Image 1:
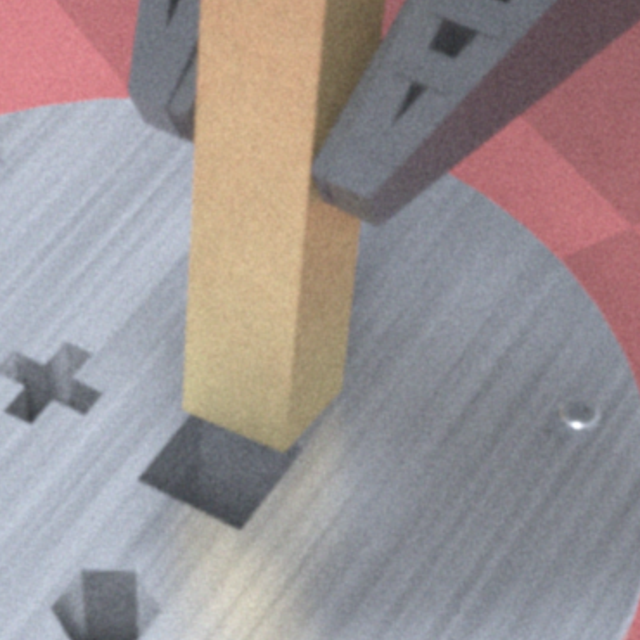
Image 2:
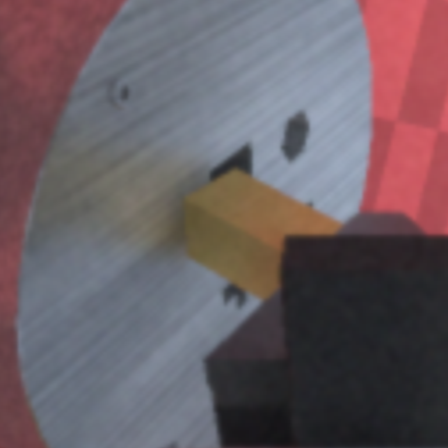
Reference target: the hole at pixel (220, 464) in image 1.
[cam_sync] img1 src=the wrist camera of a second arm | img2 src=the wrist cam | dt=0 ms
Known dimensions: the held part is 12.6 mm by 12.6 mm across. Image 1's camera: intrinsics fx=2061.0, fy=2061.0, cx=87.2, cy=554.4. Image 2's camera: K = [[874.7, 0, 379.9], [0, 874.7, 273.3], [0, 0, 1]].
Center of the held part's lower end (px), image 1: x=262, y=399
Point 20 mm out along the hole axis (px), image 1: x=222, y=337
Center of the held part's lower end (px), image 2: x=211, y=212
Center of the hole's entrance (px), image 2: x=233, y=186
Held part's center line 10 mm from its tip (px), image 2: x=253, y=235
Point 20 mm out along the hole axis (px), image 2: x=327, y=215
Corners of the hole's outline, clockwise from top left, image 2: x=209, y=171, x=250, y=140, x=254, y=199, x=215, y=232
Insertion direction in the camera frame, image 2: [-0.89, -0.29, 0.34]
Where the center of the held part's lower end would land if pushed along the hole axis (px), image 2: x=204, y=210
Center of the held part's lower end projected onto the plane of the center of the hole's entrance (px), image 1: x=262, y=409
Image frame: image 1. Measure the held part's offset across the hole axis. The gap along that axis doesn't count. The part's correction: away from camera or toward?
Toward the camera.
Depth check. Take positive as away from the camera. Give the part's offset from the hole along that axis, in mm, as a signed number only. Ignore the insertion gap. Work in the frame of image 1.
+8.0
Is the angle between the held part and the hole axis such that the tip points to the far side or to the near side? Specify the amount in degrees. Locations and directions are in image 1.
10° to the near side
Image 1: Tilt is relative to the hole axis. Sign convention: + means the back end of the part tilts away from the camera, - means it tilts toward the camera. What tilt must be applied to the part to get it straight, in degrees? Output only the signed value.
-10
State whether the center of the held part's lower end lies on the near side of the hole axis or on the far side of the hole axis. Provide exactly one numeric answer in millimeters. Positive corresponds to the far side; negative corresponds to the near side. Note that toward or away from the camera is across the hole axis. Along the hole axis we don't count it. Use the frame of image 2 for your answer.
-7.0
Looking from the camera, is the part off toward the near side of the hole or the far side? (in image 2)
Near side
